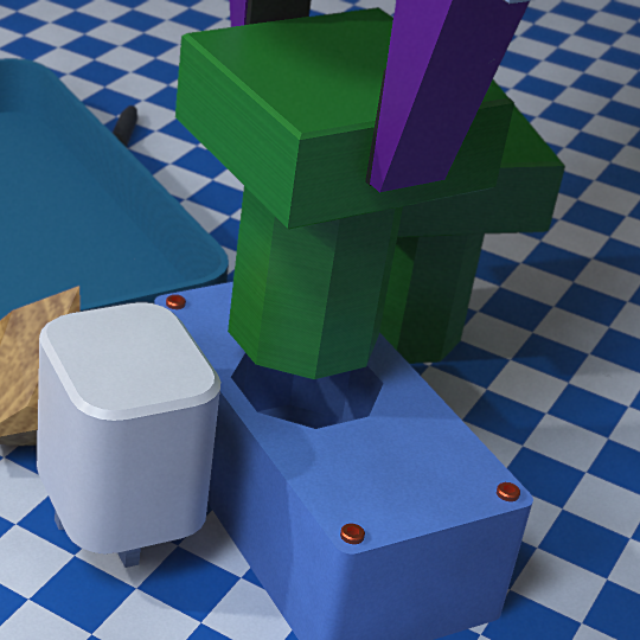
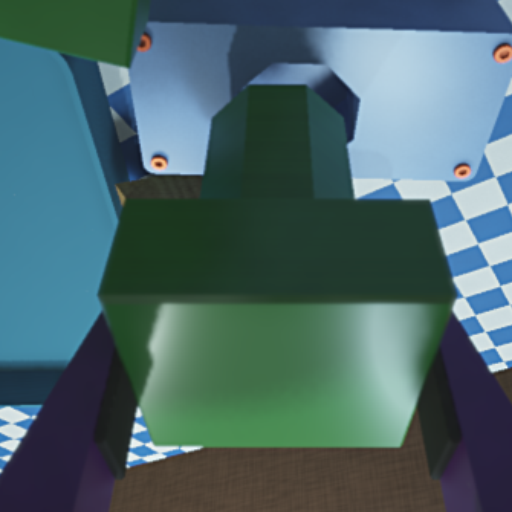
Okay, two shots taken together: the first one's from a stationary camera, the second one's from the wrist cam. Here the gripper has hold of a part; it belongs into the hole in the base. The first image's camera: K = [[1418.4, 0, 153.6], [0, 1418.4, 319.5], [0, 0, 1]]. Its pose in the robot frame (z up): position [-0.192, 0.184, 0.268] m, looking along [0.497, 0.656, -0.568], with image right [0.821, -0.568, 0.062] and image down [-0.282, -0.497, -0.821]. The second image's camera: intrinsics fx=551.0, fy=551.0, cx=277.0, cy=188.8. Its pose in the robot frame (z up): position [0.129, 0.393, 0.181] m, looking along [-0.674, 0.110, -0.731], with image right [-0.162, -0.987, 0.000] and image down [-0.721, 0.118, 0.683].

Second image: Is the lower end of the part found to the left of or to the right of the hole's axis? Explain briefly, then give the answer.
Tip at [277, 139], hole at [296, 118]
Gap along the axis ≈ 11.5 mm
Pushed straight in, it lands at [277, 116]
Its miss has a component of 18.7 px to the left
Scale that way ≈ 3.19 px/mm
Offset = 18.7 / 3.19 = 5.9 mm
Final answer: Left

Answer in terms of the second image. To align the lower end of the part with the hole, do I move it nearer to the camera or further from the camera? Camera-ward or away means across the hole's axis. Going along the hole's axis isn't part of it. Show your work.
The second image: tip at [277, 139], hole at [296, 118]
The first image: tip at [303, 333], hole at [307, 380]
Let g be the gap along the axis, d the offset away from the second image's camera, and s the offset to the right in the second image
s ≈ -5.9 mm
In the second image it looks 5.9 mm out along the axis: 0.58 g + 0.81 d + 0.02 s = 5.9
In the first image it looks 12.4 mm out along the axis: 0.81 g - 0.36 d - 0.47 s = 12.4
Solving: g = 11.5 mm, d = -0.8 mm
Final answer: Further

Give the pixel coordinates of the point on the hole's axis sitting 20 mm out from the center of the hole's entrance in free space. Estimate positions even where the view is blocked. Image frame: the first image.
[316, 319]

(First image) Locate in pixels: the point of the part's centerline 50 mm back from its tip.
[328, 169]

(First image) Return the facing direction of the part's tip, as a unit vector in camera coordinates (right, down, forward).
[-0.06, 0.82, 0.57]

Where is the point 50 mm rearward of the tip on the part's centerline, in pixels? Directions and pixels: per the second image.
[277, 272]

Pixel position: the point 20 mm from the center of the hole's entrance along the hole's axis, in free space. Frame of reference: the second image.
[298, 159]

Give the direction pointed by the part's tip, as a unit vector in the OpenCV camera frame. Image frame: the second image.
[0.00, -0.68, 0.73]

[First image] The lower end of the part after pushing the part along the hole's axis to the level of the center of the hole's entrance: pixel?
[298, 367]
